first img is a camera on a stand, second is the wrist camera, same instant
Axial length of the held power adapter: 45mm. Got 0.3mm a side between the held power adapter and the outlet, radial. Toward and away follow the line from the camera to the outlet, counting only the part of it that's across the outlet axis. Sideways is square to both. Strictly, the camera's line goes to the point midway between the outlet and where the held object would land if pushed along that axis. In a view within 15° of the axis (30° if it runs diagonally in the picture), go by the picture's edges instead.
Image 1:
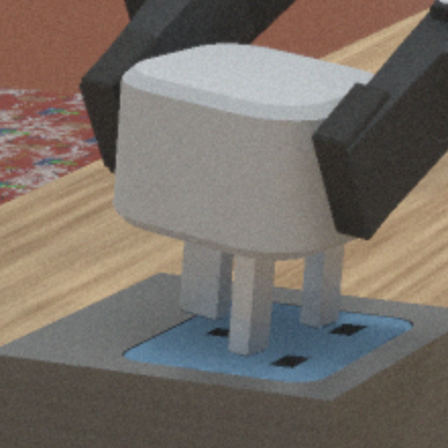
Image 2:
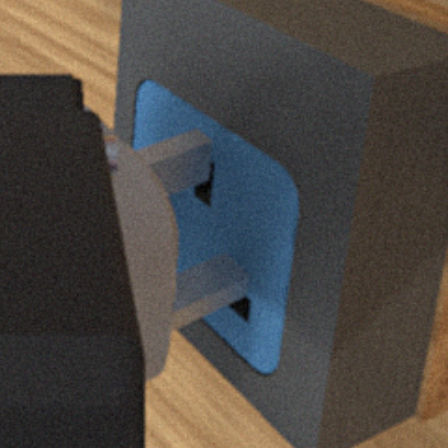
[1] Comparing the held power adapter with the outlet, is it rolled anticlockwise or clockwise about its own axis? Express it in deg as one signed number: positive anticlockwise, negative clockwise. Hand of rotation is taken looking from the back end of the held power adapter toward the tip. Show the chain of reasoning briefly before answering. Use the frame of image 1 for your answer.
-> Across its tip, its midline runs from x=185, y=309 to x=293, y=340
Matched to the outlet, that would run from x=181, y=310 to x=297, y=338
So it's rolled about 6° clockwise
=> -6
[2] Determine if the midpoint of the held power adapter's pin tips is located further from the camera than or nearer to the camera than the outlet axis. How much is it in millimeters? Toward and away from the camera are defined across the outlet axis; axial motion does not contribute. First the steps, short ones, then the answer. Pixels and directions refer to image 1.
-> Image 1: tip at x=238, y=324, outlet at x=270, y=338
Image 2: tip at x=201, y=188, outlet at x=200, y=217
Let g be the gap along the axis, d the offset away from image 1's camera, and s the offset to the right in image 1
s ≈ -5.4 mm
In image 1 it looks 2.6 mm out along the axis: 0.96 g + 0.27 d = 2.6
In image 2 it looks -1.8 mm out along the axis: 0.83 g - 0.55 d + 0.11 s = -1.8
Solving: g = 1.5 mm, d = 4.4 mm
=> 4.4 mm further
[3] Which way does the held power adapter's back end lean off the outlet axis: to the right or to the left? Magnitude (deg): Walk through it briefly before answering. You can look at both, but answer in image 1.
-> Tip at x=238, y=324
30 mm back along its center line: x=252, y=159
If it were straight, that would be at x=236, y=156
The difference has a component of 15.9 px to the right
At about 5.8 px/mm, that's 15.9 / 5.8 = 2.7 mm
Its back end leans asin(2.7 / 30) = 5° that way, so its tip points to the left
=> 5° right
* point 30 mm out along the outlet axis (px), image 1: x=267, y=170
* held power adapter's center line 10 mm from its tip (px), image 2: x=153, y=208
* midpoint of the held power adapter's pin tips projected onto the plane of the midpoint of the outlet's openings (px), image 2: x=208, y=186
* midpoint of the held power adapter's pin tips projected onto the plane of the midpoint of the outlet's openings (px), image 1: x=238, y=332
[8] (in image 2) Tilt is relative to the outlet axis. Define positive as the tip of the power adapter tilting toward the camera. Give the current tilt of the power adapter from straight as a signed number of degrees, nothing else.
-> 4
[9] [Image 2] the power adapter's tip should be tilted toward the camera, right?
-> no
